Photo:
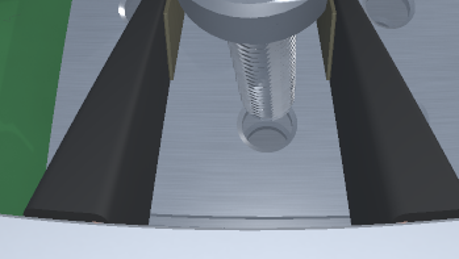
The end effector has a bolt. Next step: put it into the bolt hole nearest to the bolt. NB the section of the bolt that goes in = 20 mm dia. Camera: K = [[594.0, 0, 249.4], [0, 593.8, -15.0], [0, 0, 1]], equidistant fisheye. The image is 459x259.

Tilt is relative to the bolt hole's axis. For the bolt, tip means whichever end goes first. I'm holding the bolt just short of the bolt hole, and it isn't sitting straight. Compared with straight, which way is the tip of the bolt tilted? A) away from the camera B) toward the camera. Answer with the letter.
A

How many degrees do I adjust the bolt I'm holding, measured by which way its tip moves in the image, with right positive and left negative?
-2°

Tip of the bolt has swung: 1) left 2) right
2

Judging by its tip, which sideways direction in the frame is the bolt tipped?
Right
